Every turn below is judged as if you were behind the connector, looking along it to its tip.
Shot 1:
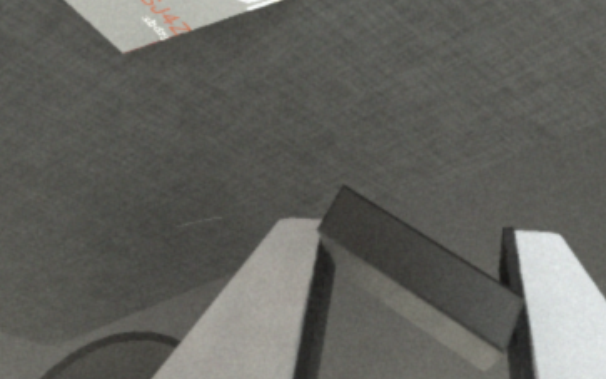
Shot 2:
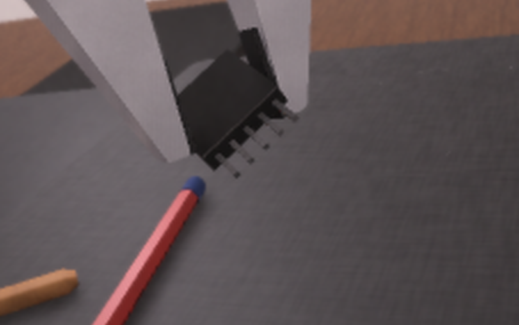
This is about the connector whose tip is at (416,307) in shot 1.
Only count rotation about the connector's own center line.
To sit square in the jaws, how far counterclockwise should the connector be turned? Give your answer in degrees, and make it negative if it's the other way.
27

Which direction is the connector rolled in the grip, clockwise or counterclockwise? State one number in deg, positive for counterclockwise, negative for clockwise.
-27
